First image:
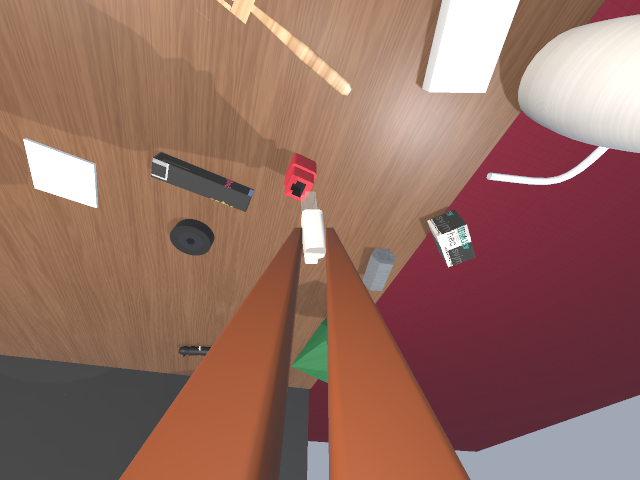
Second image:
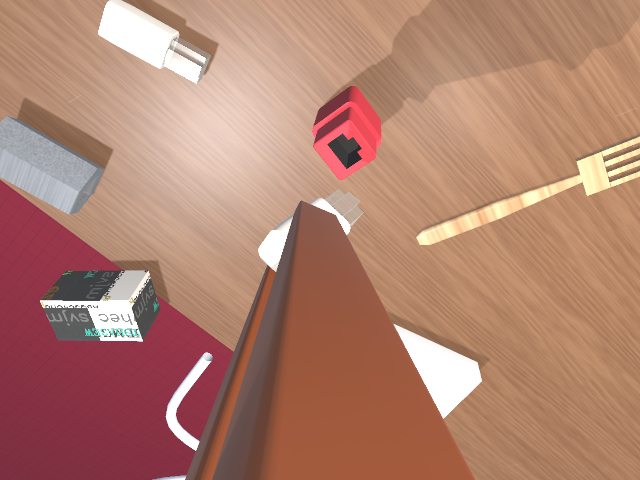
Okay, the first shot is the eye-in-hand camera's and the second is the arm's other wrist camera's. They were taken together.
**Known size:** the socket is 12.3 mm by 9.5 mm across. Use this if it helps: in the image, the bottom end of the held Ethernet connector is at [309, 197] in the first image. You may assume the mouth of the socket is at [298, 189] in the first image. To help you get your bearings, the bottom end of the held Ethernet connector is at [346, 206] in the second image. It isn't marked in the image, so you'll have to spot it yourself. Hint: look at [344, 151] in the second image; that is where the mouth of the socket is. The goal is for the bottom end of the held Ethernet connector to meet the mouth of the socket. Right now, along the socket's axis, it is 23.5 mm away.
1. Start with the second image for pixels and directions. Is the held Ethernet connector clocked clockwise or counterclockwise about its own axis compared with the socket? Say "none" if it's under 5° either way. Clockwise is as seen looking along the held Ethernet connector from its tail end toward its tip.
counterclockwise
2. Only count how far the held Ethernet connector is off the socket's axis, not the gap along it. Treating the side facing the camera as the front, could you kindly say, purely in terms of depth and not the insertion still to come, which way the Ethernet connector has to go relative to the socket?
Toward the front
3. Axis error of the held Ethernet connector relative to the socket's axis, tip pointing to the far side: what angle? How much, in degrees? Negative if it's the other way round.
3
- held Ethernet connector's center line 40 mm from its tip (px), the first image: [315, 251]
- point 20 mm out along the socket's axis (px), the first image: [297, 202]
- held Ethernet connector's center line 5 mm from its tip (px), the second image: [340, 211]
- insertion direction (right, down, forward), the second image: [0.09, -0.53, 0.84]
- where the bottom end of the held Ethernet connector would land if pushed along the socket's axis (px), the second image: [349, 177]
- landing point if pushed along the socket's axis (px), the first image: [309, 181]
